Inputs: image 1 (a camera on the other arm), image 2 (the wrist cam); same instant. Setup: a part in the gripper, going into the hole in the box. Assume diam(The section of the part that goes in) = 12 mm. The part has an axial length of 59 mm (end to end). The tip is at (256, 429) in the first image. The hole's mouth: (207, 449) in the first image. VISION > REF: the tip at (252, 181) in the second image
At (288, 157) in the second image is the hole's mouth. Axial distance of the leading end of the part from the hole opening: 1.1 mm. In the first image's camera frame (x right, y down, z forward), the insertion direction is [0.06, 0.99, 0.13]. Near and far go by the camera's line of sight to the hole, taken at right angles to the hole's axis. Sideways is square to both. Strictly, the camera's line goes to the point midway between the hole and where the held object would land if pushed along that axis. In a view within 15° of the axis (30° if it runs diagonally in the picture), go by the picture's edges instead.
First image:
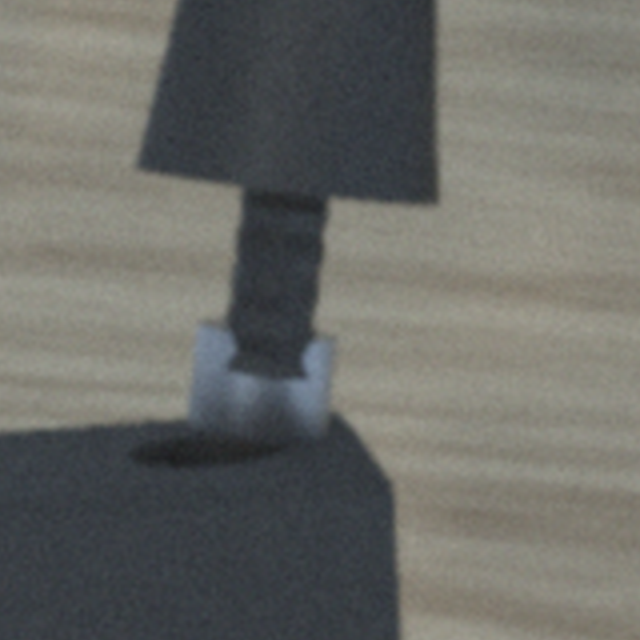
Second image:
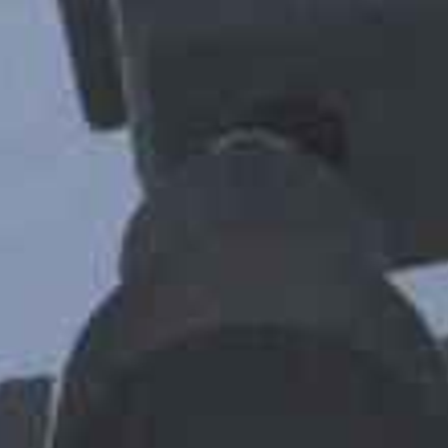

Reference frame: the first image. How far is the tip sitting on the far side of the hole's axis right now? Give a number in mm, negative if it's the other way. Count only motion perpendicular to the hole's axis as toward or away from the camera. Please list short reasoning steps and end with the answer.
The first image: tip at (256, 429), hole at (207, 449)
The second image: tip at (252, 181), hole at (288, 157)
Let g be the gap along the axis, d the offset away from the first image's camera, and s the offset to the right in the first image
s ≈ 4.2 mm
In the first image it looks 1.4 mm out along the axis: 0.98 g + 0.2 d = 1.4
In the second image it looks 0.4 mm out along the axis: 0.42 g + 0.83 d - 0.36 s = 0.4
Solving: g = 1.1 mm, d = 1.8 mm
So: 1.8
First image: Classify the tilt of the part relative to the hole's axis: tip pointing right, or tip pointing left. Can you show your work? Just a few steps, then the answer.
Tip at (256, 429)
30 mm back along its center line: (300, 74)
If it were straight, that would be at (235, 72)
The difference has a component of 64.9 px right
At about 12.11 px/mm, that's 64.9 / 12.11 = 5.4 mm
Its back end leans asin(5.4 / 30) = 10° that way, so its tip points left
So: left
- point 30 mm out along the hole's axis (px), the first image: (184, 89)
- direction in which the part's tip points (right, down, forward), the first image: [-0.12, 0.99, 0.12]
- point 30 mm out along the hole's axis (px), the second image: (355, 278)
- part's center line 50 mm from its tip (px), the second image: (256, 435)
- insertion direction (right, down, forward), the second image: [-0.20, -0.26, 0.94]
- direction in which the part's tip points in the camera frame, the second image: [-0.02, -0.28, 0.96]
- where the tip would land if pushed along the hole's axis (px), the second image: (250, 177)
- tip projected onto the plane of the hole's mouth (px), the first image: (256, 442)
